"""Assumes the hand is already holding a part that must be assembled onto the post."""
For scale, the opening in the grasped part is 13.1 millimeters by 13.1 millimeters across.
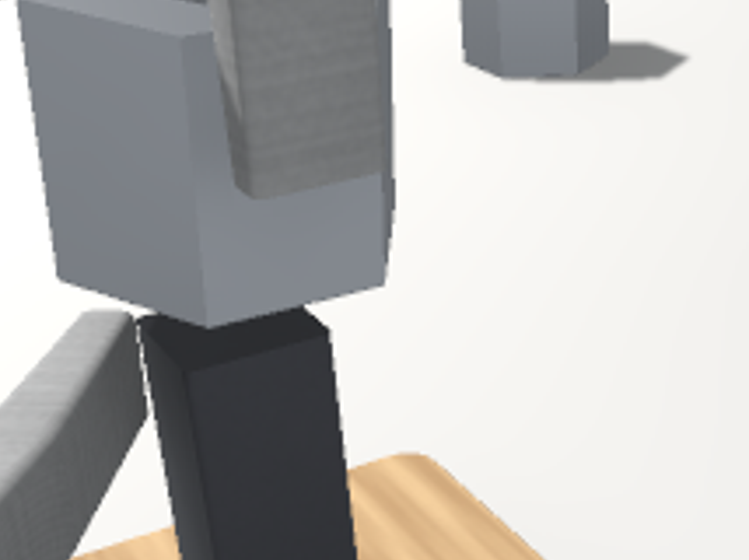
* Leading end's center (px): [235, 243]
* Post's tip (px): [232, 325]
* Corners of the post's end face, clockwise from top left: [133, 317], [274, 281], [333, 332], [184, 374]
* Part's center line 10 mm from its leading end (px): [226, 129]
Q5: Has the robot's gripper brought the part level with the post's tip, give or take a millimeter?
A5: No
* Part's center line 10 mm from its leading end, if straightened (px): [218, 127]
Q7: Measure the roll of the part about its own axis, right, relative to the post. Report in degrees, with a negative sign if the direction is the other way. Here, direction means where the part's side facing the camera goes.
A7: 31
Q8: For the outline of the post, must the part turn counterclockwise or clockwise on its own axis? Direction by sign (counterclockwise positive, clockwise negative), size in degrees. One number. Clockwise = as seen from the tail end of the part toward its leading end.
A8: -31
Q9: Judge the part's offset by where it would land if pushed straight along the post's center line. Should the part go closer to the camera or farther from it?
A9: Closer
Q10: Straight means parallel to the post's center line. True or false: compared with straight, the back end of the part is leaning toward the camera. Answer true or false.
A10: true
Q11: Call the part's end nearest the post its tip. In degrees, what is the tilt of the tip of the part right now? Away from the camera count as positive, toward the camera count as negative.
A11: +4°
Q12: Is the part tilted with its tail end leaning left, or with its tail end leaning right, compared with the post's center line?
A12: Right
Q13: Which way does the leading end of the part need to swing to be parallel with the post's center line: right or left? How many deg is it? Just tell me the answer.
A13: Right, 3°
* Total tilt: 5°
